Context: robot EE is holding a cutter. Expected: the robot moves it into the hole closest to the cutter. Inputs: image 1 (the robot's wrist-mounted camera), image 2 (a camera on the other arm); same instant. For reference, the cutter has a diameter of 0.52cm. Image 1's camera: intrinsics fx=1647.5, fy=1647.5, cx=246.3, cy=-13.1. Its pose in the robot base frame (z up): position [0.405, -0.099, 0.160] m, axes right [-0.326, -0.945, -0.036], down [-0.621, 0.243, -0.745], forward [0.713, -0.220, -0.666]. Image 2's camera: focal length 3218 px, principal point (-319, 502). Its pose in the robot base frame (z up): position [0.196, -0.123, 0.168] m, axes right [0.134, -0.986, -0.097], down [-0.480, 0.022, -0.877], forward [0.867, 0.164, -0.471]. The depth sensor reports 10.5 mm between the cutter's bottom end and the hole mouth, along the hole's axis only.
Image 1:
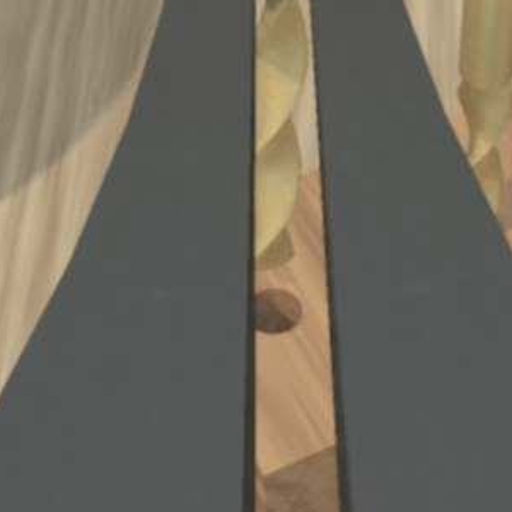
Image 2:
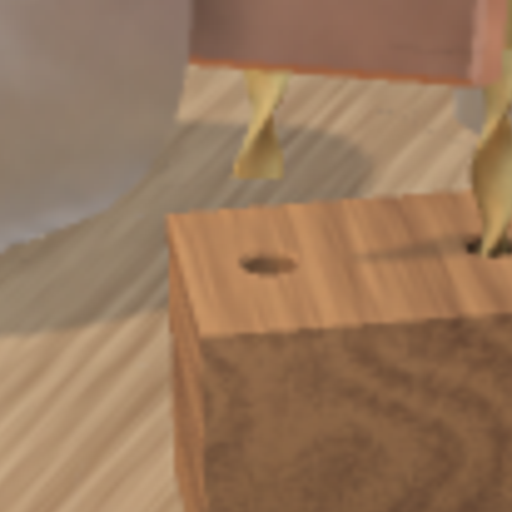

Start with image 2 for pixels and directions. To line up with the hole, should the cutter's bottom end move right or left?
Right
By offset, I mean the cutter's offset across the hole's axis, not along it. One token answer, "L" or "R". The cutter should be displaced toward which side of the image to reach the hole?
R
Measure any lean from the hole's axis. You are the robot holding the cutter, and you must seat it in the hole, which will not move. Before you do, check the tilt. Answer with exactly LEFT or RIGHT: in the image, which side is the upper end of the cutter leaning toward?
RIGHT
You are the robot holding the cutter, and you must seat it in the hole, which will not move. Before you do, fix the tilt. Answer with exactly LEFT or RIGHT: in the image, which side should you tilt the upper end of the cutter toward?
LEFT
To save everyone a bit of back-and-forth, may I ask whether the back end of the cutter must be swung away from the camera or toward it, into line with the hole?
Toward
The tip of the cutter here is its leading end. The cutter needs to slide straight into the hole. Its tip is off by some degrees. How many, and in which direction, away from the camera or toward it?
4 degrees, toward the camera.
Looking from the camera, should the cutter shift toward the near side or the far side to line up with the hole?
Far side
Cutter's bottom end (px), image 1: (268, 260)
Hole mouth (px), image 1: (274, 307)
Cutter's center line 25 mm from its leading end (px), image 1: (277, 46)
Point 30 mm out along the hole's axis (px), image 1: (265, 89)
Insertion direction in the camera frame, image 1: [0.04, 0.75, 0.67]
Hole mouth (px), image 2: (270, 261)
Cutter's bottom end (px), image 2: (258, 175)
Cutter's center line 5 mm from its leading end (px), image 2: (261, 127)
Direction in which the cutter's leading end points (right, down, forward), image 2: [0.01, 0.90, 0.43]
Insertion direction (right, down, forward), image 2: [0.10, 0.88, 0.47]
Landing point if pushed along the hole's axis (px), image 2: (259, 272)
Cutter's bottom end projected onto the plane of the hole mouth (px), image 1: (271, 329)
